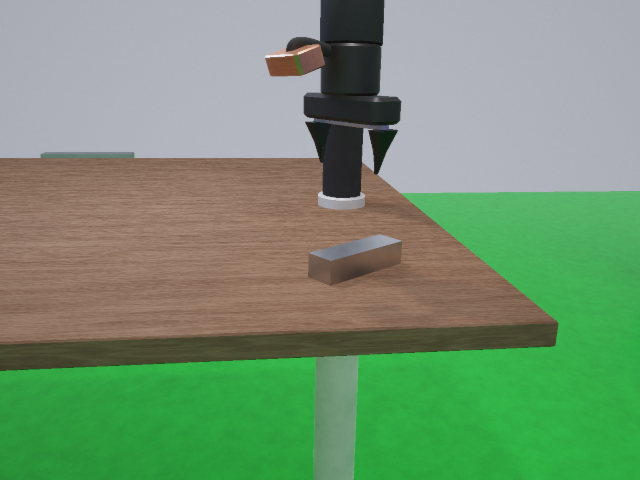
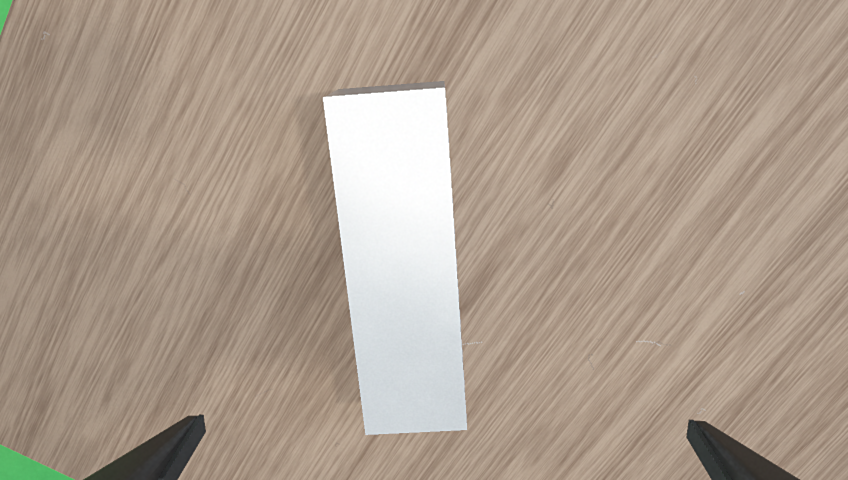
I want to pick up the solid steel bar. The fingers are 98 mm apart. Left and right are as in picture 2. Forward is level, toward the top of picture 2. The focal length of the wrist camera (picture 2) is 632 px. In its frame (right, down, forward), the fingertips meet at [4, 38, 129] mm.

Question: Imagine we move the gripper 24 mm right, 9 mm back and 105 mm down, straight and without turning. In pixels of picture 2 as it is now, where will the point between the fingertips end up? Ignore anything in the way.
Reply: [508, 277]

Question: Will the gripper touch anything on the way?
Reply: Yes

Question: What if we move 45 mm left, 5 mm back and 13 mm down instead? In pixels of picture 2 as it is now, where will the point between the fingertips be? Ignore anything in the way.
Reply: [245, 405]

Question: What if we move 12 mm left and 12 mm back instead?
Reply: [386, 472]
